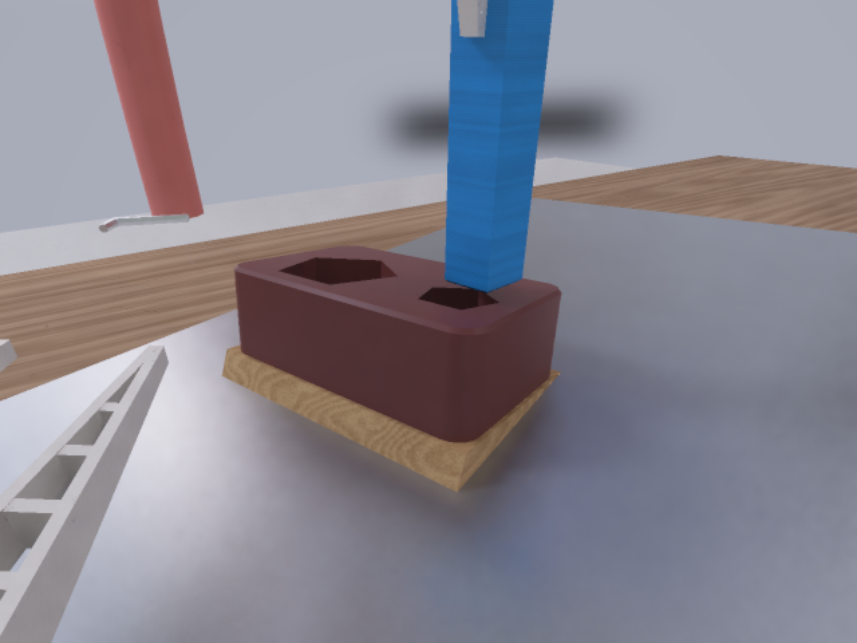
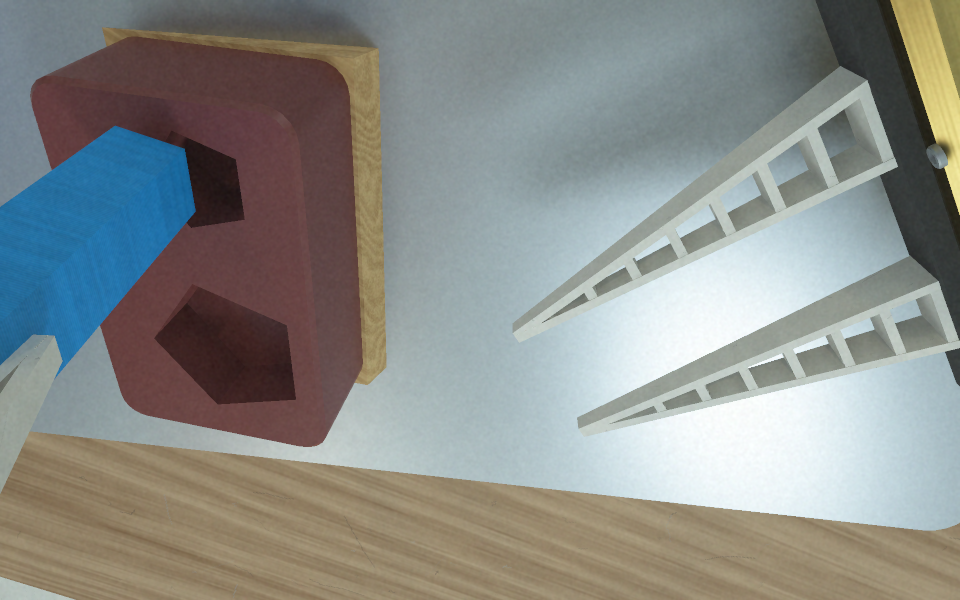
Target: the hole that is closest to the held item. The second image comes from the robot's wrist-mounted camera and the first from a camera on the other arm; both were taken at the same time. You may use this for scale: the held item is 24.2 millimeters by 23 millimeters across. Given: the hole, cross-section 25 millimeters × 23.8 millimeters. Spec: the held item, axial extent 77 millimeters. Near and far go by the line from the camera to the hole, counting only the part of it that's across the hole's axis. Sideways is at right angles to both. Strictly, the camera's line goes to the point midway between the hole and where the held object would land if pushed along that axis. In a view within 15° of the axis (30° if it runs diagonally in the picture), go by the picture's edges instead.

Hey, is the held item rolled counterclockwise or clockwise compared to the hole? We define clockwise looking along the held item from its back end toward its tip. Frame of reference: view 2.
counterclockwise
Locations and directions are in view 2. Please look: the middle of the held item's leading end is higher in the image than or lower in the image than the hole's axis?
higher
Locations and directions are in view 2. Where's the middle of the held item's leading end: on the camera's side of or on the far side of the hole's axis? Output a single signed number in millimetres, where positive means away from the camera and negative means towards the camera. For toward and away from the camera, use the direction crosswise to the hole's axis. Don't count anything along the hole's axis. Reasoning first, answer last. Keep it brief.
View 2: tip at (146, 176), hole at (197, 183)
View 1: tip at (481, 277), hole at (457, 297)
Let g be the gap along the axis, d the offset away from view 2's camera, and s the offset downward in view 2
s ≈ -7.9 mm
In view 2 it looks 7.2 mm out along the axis: 0.66 g + 0.75 d + 0.02 s = 7.2
In view 1 it looks 6.9 mm out along the axis: 0.96 g + 0.27 d - 0.04 s = 6.9
Solving: g = 5.4 mm, d = 5.0 mm
Answer: 5.0
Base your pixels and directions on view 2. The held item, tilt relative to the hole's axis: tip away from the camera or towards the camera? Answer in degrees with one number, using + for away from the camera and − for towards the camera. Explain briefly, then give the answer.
If it were straight, the held item would be seen about 44° from end-on
It's seen about 32° from end-on
Its back end leans 44 - 32 = 12° towards the camera, so its tip points away from the camera
Answer: 12
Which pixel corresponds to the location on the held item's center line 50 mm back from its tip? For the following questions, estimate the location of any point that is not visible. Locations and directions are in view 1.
(493, 107)
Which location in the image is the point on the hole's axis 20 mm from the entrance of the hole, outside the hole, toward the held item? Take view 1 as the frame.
(462, 232)
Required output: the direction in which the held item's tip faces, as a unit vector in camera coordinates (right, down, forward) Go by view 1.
[0.00, 0.86, 0.51]
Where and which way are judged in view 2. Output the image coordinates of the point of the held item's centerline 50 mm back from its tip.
(26, 287)
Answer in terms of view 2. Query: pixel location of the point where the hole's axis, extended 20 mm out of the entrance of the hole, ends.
(148, 225)
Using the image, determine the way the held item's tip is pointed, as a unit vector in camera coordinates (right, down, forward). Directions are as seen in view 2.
[0.01, -0.51, 0.86]
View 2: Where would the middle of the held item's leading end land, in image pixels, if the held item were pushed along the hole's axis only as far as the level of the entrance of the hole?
(159, 167)
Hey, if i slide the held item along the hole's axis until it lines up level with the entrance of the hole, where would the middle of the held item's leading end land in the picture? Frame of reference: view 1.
(480, 293)
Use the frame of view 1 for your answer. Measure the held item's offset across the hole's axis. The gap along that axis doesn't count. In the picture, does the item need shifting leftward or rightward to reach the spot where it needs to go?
It needs shifting leftward.
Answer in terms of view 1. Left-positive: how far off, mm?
-7.0 mm
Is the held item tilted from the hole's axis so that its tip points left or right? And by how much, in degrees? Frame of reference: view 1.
right, 1 deg
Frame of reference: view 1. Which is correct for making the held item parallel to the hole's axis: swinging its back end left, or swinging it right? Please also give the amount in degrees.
right, 1 deg
